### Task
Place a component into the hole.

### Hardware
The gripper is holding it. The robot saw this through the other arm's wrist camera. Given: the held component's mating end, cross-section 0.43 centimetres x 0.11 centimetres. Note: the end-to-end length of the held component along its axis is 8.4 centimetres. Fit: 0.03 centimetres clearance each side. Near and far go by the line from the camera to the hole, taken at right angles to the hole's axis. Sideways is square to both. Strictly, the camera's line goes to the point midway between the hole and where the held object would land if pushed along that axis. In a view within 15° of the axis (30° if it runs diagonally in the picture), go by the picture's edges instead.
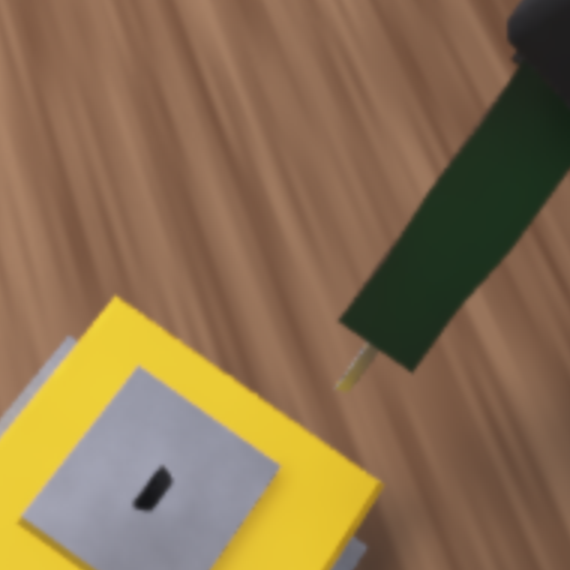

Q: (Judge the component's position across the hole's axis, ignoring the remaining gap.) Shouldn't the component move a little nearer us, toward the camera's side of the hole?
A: Yes
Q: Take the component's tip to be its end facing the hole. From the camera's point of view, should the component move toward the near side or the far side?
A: Toward the near side.
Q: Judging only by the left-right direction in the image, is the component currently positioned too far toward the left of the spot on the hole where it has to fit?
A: No
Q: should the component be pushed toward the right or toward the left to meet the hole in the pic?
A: toward the left
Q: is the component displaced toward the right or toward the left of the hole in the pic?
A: toward the right
